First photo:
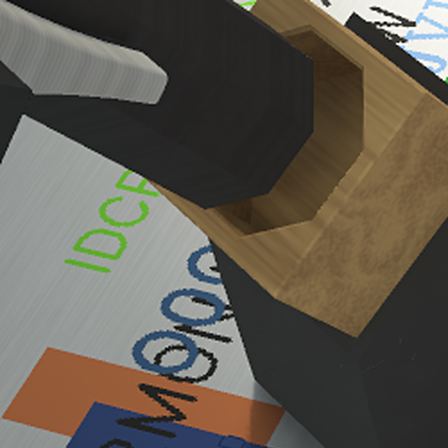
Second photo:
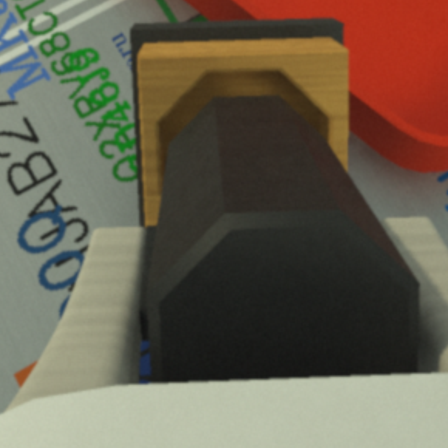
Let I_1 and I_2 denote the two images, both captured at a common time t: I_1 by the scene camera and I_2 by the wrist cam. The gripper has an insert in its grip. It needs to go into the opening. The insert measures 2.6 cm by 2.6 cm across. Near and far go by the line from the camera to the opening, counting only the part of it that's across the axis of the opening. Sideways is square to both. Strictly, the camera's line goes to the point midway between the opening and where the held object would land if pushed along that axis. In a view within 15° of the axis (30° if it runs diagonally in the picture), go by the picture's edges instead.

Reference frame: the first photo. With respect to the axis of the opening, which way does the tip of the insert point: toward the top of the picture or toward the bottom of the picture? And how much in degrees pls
0°

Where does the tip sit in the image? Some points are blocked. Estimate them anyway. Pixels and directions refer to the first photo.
(242, 119)

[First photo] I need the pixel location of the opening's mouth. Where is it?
(273, 131)

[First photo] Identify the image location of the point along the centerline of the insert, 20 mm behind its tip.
(152, 65)

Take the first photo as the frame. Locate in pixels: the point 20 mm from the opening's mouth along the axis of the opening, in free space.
(188, 79)

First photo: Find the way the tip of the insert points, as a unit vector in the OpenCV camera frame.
[0.45, 0.22, 0.87]

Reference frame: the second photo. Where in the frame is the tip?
(247, 170)

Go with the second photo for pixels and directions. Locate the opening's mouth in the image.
(245, 156)

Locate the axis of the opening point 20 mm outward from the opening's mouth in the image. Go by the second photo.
(252, 185)

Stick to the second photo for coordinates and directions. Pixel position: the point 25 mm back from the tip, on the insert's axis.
(256, 213)

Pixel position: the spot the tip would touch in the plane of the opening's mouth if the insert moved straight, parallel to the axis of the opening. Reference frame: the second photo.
(245, 161)

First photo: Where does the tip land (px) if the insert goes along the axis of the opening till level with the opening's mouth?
(269, 136)

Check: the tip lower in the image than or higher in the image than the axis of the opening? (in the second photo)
lower

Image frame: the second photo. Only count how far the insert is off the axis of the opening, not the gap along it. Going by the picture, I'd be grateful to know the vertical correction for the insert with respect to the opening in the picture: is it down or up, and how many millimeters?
Up, 1.0 mm
